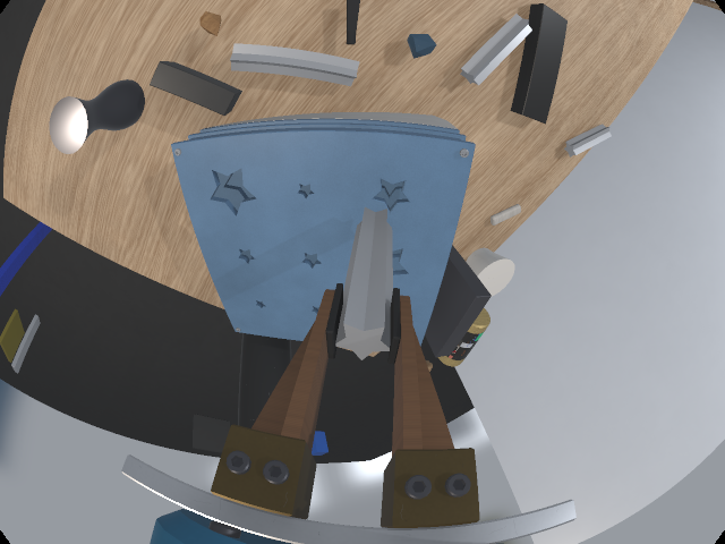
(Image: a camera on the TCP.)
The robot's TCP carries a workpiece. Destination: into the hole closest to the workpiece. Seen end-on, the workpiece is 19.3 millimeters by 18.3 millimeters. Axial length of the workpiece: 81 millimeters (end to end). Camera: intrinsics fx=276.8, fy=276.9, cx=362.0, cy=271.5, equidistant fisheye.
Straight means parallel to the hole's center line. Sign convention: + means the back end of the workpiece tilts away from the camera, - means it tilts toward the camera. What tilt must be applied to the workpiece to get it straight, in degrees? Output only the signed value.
+3
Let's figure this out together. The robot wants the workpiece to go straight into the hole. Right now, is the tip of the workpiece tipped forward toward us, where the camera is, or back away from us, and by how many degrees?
Back away from us, 3 degrees.
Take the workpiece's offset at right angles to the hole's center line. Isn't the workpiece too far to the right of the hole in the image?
No
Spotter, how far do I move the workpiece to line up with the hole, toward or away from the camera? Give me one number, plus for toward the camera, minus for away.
+12.6 mm
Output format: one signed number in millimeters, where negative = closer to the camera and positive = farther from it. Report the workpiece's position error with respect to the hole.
12.6
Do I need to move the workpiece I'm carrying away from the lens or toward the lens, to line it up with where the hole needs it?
I need to move it toward the lens.
